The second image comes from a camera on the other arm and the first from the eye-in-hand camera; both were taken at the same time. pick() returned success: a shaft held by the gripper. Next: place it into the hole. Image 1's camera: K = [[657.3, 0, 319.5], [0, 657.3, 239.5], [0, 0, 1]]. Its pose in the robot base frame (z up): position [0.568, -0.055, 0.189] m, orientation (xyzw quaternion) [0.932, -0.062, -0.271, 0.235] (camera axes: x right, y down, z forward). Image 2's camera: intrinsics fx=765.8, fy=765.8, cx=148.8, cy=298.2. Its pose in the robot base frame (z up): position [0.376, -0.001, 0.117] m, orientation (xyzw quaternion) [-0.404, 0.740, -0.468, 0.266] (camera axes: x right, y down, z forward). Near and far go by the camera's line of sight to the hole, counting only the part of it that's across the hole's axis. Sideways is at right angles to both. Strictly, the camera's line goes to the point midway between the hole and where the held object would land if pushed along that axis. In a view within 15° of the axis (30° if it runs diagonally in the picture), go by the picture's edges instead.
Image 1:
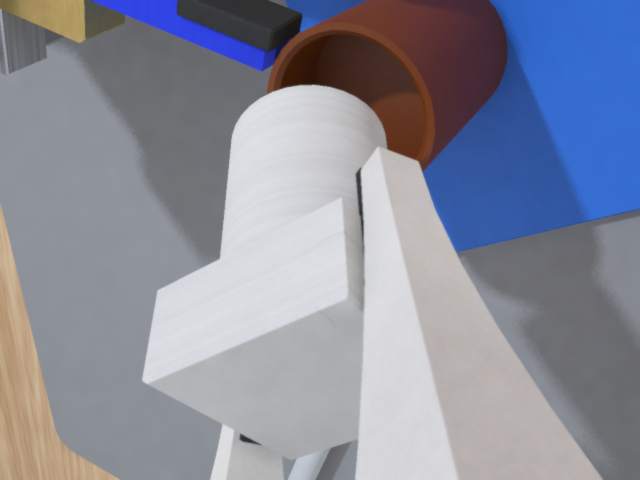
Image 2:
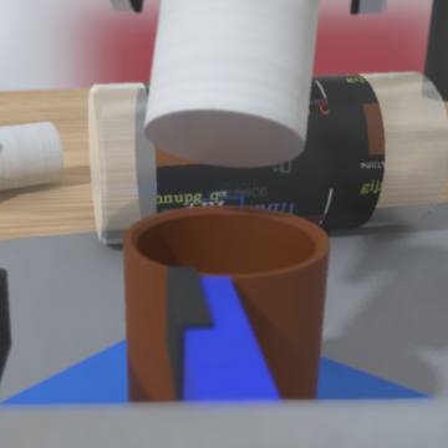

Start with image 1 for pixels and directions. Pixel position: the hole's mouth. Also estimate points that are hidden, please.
(345, 118)
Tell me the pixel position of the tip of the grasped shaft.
(309, 149)
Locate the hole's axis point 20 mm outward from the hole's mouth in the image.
(302, 150)
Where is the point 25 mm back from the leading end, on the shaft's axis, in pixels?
(310, 242)
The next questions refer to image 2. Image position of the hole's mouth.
(225, 237)
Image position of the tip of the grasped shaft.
(223, 140)
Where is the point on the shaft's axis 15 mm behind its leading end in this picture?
(231, 68)
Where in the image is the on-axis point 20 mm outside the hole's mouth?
(227, 140)
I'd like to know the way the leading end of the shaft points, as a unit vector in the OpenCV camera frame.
[-0.13, 0.98, -0.14]
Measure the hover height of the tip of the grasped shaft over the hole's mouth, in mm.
19.6
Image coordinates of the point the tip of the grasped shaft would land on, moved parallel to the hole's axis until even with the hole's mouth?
(220, 235)
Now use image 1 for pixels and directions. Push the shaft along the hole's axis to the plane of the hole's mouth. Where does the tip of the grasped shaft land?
(351, 117)
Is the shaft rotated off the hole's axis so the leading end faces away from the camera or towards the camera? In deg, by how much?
10.7 degrees away
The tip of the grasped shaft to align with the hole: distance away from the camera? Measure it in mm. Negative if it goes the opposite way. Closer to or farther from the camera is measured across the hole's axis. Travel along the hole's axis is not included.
1.3
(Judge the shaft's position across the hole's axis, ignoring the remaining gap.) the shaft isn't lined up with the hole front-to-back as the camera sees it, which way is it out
forward, toward the camera
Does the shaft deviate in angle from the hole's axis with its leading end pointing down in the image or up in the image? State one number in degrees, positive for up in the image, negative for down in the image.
32.1
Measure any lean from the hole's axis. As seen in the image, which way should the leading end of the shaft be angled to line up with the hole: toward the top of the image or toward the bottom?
bottom
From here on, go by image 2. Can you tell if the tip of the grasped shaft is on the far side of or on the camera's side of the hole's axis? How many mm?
1.1 mm to the far side
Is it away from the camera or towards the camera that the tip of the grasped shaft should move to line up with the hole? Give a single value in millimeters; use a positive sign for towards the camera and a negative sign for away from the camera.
1.1
